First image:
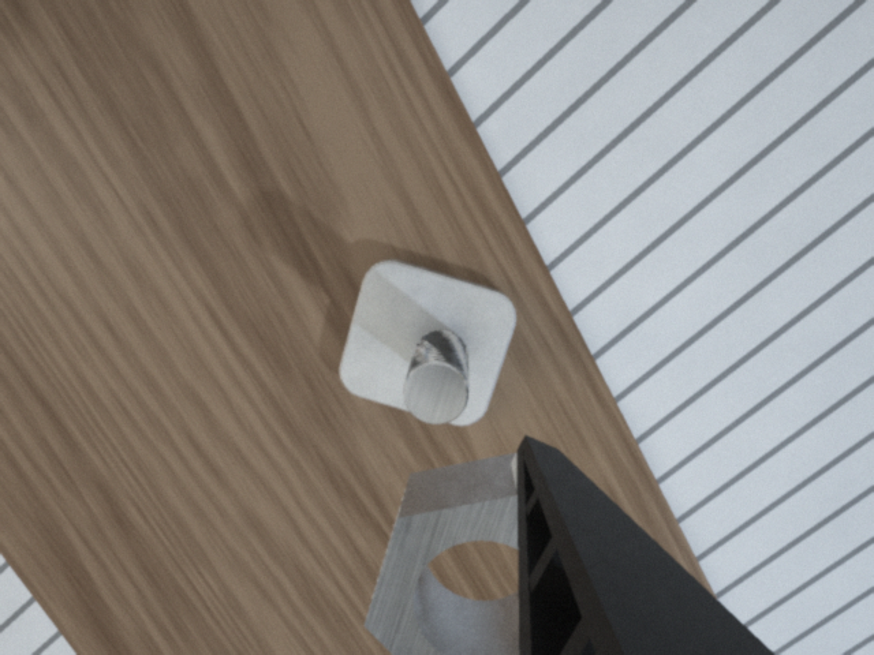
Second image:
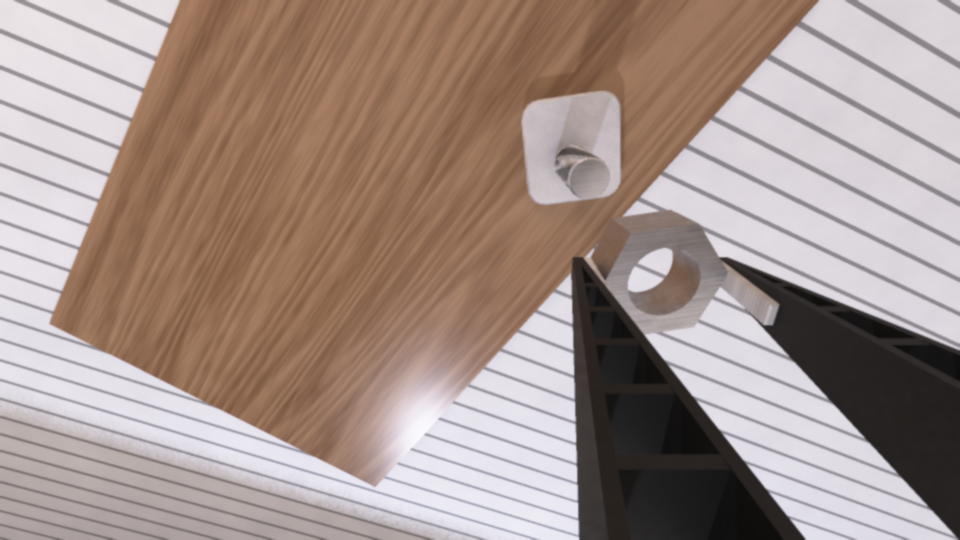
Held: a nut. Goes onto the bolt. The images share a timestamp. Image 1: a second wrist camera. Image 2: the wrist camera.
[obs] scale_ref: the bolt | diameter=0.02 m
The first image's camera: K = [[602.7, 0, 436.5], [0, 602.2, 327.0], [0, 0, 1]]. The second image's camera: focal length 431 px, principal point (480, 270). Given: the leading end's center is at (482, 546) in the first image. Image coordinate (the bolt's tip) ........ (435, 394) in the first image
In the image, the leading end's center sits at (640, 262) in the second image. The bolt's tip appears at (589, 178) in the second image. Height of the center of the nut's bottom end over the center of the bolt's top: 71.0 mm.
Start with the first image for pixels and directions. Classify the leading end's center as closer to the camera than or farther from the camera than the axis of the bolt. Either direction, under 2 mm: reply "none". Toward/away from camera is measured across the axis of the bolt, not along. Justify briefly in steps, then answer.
The first image: leading end at (482, 546), bolt at (435, 394)
The second image: leading end at (640, 262), bolt at (589, 178)
Let g be the gap along the axis, d the offset away from the first image's camera, and s the offset to the right in the first image
s ≈ 11.6 mm
In the first image it looks 25.4 mm out along the axis: 0.32 g + 0.94 d - 0.1 s = 25.4
In the second image it looks 29.9 mm out along the axis: 0.31 g - 0.46 d + 0.83 s = 29.9
Solving: g = 71.3 mm, d = 4.0 mm
So: Farther
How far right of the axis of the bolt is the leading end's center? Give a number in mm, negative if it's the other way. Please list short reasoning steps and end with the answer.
Leading end at (482, 546), bolt at (435, 394)
Gap along the axis ≈ 71.0 mm
Pushed straight on, it lands at (475, 408)
Its miss has a component of 39.9 px right
Scale that way ≈ 3.43 px/mm
Offset = 39.9 / 3.43 = 11.6 mm
So: 11.6
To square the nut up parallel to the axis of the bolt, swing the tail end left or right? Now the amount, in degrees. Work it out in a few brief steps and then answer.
Leading end at (482, 546)
10 mm back along its center line: (482, 578)
If it were straight, that would be at (483, 582)
The difference has a component of 1.5 px left
At about 6.24 px/mm, that's 1.5 / 6.24 = 0.2 mm
Its tail end leans asin(0.2 / 10) = 1° that way, so its leading end points right
So: Right, 1°
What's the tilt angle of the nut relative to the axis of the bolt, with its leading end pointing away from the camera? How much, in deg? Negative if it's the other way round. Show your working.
If it were straight, the nut would be seen about 32° from end-on
It's seen about 29° from end-on
Its tail end leans 32 - 29 = 3° closer to the camera, so its leading end points farther from the camera
So: 3
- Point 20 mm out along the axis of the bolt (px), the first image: (432, 419)
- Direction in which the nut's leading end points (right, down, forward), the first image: [0.07, -0.15, 0.99]
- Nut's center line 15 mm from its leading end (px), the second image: (661, 279)
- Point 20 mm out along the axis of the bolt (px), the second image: (600, 188)
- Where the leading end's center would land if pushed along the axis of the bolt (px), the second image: (589, 204)
